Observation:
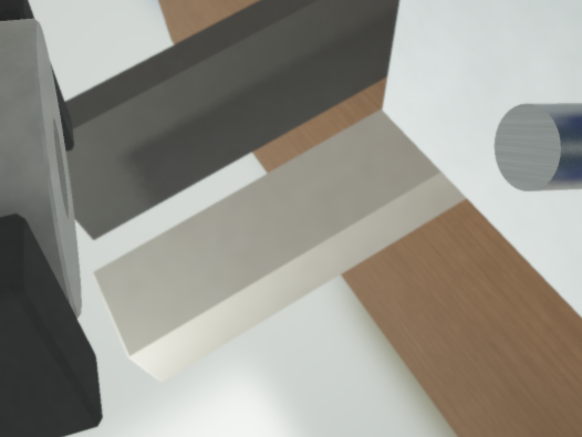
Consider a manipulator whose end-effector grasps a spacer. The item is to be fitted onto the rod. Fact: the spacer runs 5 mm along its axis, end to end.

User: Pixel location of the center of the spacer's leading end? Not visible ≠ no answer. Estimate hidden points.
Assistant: (61, 168)
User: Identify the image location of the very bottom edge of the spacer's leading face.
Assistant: (81, 313)
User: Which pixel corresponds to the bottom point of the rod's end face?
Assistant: (526, 191)
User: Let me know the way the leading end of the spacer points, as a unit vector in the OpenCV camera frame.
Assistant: [0.97, -0.14, 0.20]
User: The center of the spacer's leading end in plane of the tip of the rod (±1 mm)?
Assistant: No
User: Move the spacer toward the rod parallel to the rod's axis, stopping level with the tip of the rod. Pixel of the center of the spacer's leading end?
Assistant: (501, 156)
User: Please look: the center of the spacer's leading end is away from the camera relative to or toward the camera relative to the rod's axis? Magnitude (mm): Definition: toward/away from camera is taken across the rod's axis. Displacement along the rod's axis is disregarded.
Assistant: Away, 4 mm
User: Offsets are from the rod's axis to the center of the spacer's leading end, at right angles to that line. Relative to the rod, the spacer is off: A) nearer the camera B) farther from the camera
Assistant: B
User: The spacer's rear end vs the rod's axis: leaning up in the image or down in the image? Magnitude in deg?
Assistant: Down, 6.6°
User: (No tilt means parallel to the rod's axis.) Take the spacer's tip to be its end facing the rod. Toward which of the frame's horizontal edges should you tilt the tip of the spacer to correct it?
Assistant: Toward the bottom edge
